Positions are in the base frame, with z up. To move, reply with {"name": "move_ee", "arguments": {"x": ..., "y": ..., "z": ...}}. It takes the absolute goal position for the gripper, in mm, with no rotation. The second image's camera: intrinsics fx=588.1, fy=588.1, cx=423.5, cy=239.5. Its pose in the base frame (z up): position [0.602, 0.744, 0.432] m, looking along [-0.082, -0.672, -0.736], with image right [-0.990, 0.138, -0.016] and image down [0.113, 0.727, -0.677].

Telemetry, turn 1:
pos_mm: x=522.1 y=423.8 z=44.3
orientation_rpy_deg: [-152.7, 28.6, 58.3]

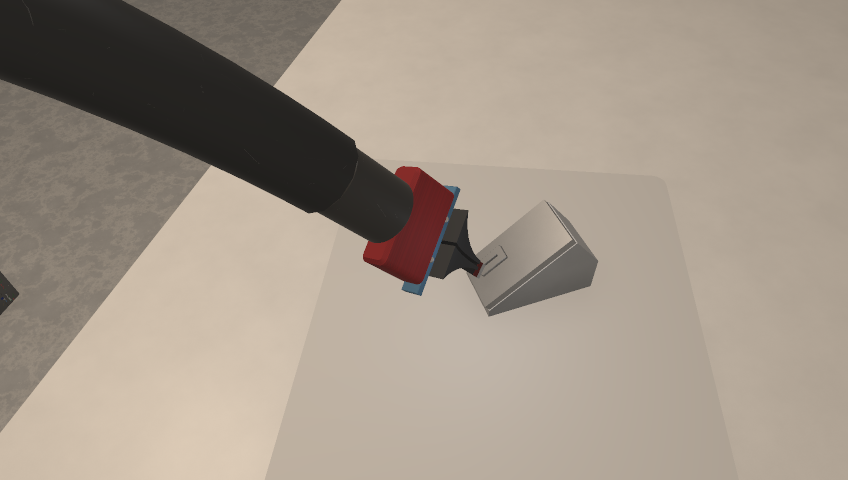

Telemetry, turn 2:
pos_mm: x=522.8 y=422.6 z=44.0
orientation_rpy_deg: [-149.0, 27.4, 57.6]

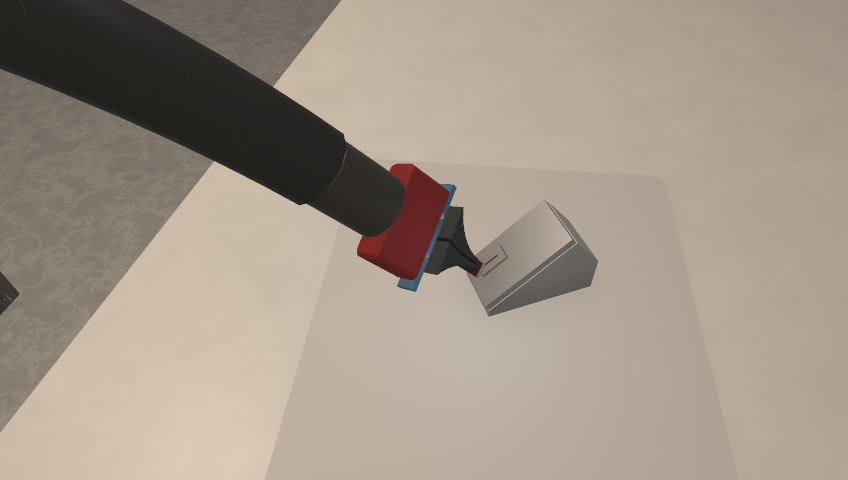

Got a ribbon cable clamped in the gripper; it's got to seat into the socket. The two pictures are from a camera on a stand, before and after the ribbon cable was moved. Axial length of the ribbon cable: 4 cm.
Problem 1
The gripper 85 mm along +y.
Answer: {"name": "move_ee", "arguments": {"x": 522.8, "y": 507.6, "z": 44.0}}

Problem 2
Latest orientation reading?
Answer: [-149.0, 27.4, 57.6]

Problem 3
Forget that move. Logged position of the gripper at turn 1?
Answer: x=522.1 y=423.8 z=44.3
